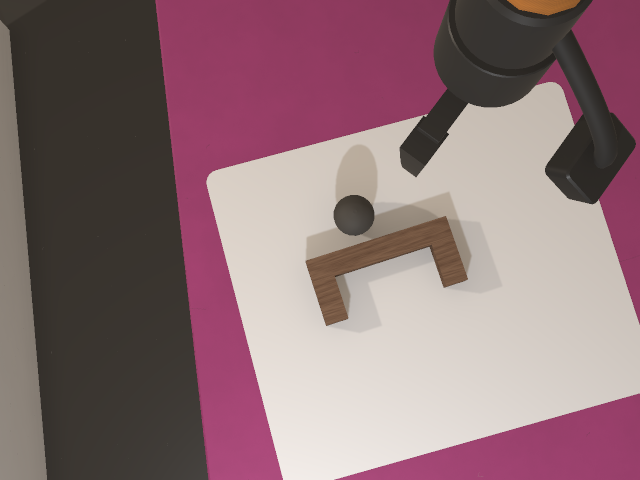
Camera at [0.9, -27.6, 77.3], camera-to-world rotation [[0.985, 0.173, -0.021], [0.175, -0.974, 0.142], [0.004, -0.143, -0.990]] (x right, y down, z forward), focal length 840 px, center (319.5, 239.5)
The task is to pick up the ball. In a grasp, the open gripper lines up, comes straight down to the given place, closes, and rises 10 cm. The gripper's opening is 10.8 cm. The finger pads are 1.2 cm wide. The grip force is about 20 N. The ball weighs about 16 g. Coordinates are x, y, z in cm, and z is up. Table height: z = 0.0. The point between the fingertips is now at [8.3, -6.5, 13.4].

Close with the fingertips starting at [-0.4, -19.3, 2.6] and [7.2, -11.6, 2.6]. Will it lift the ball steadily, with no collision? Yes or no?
No
